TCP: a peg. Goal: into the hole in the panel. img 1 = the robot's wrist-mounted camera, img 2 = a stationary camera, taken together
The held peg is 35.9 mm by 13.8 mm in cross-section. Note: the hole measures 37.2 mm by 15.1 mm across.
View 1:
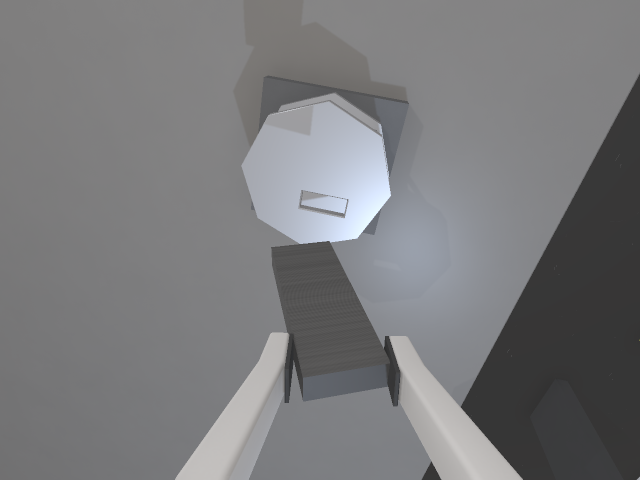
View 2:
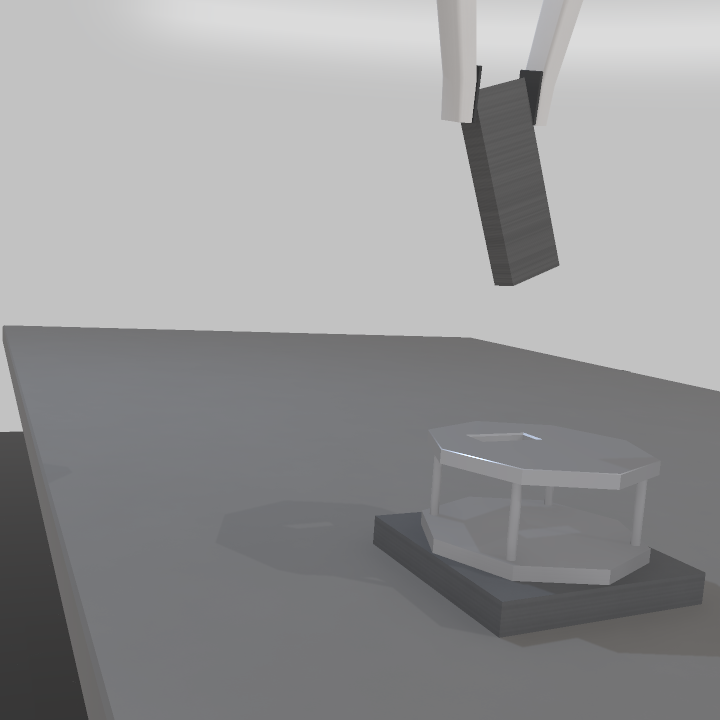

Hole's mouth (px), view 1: (323, 204)
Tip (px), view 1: (300, 253)
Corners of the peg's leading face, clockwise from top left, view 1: (271, 247), (329, 240), (328, 259), (272, 266)
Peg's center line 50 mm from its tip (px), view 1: (319, 304)
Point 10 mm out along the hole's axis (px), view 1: (321, 208)
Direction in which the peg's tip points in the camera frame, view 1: [-0.20, -0.48, 0.85]
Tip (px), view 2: (527, 275)
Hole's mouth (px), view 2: (504, 437)
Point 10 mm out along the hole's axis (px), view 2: (505, 419)
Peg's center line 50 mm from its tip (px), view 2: (509, 182)
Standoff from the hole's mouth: 88.4 mm
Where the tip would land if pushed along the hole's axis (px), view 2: (512, 437)
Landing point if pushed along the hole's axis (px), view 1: (318, 201)
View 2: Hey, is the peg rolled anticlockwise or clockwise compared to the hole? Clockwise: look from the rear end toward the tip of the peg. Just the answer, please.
Anticlockwise
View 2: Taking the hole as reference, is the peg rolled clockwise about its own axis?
No
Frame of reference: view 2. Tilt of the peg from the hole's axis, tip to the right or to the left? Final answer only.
Right
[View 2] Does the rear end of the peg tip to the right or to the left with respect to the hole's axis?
Left
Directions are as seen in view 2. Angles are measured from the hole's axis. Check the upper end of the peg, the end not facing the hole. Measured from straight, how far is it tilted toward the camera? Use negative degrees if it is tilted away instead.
13°
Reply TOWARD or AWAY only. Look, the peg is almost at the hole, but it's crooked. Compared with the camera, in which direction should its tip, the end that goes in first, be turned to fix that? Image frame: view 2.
TOWARD
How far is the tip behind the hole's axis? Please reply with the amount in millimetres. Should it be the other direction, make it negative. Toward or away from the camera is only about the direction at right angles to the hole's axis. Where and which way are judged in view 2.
1.1
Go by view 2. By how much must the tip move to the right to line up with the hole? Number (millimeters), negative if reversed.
-4.6
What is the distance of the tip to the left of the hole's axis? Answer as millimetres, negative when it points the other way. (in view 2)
-4.6
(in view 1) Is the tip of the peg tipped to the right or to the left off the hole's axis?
Left
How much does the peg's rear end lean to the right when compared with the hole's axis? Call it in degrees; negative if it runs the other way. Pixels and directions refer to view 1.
20
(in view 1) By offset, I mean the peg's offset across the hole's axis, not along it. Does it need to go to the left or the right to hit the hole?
right
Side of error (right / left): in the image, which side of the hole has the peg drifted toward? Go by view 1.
Left
